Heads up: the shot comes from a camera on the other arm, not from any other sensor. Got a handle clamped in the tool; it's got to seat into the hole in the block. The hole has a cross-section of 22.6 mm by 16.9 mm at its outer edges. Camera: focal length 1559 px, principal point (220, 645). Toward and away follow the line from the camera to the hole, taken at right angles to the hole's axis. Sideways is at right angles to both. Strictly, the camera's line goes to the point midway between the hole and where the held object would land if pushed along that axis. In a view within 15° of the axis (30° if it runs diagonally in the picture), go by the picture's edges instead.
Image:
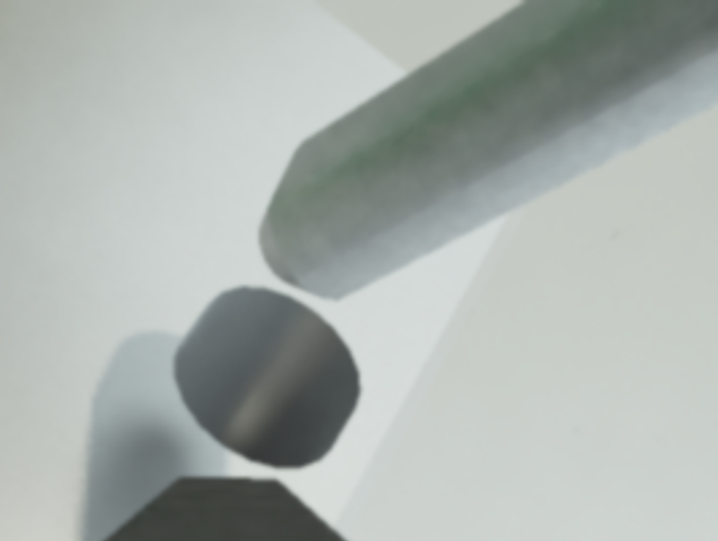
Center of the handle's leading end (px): (291, 237)
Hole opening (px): (270, 374)
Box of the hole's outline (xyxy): [174, 286, 360, 469]
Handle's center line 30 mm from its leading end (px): (595, 63)
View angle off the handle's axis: 53.9°
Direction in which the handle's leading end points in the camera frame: [-0.68, 0.22, 0.70]
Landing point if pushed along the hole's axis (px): (215, 348)
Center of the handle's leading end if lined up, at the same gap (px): (349, 267)
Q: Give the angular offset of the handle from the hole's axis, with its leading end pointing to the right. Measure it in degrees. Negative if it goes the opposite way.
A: -21.0
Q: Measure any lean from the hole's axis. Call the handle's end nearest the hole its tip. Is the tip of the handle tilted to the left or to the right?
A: The tip is tilted to the left.
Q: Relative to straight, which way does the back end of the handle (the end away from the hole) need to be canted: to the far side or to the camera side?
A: Far side
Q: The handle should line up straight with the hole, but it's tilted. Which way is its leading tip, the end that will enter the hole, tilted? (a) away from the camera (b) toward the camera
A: a
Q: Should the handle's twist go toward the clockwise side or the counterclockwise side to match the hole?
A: clockwise
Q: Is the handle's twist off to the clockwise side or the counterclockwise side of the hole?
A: counterclockwise
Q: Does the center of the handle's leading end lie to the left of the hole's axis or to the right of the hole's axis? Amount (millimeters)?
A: Left, 5.4 mm
